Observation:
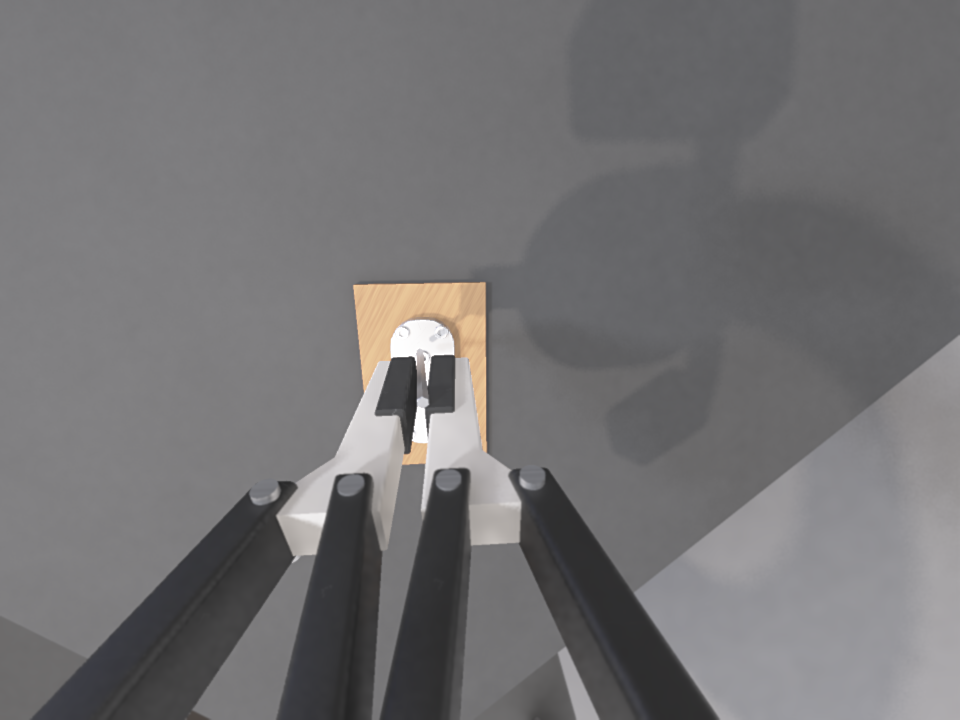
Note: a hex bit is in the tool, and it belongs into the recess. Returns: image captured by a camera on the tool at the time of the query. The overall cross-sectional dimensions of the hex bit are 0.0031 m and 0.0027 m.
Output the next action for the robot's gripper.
Swing the hex bit's back end 3° left and 6° to the far side, pivoting on its tip. Shift the hex bit 1.4 mm right and 4.9 mm to the far side. Then slide it straight in.
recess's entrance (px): [422, 358]
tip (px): [420, 351]
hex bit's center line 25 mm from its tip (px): [420, 364]
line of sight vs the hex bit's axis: 10°
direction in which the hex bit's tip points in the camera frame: [-0.16, -0.19, 0.97]
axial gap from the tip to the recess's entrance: 8.4 mm
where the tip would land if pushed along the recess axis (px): [421, 346]
